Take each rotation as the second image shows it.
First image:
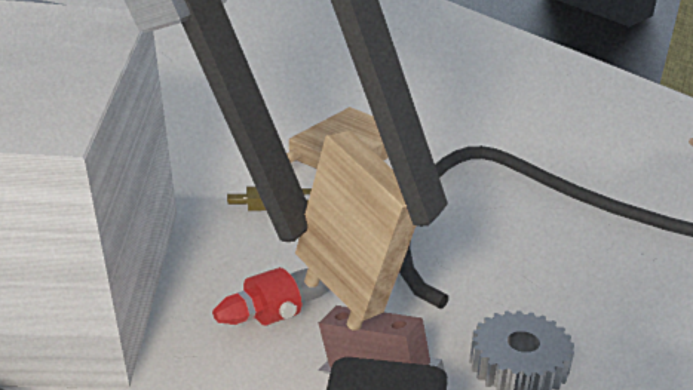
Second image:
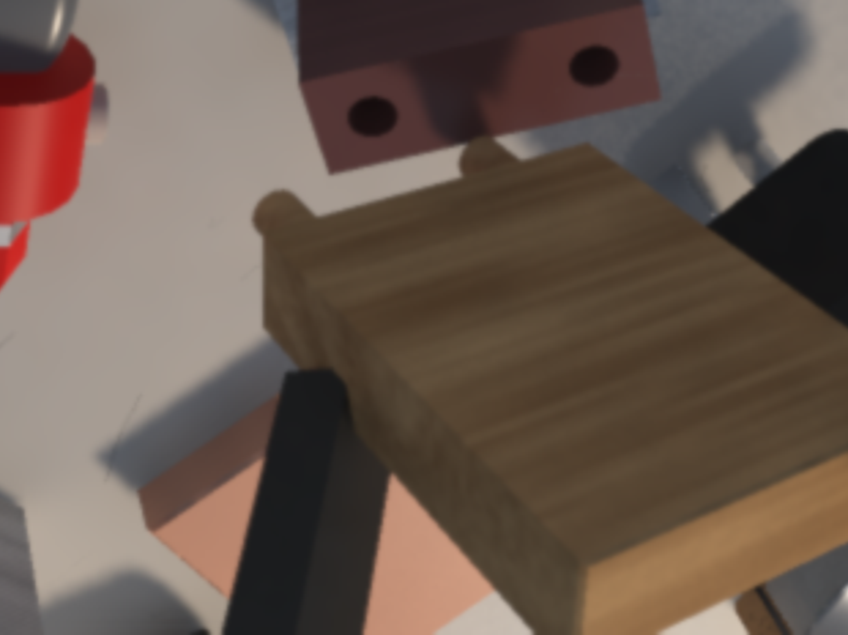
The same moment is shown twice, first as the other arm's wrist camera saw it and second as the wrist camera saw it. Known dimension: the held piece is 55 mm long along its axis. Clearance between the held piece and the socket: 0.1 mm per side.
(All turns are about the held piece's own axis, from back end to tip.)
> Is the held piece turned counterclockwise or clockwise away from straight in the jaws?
clockwise
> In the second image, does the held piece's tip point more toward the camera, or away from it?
away
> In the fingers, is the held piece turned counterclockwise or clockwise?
clockwise
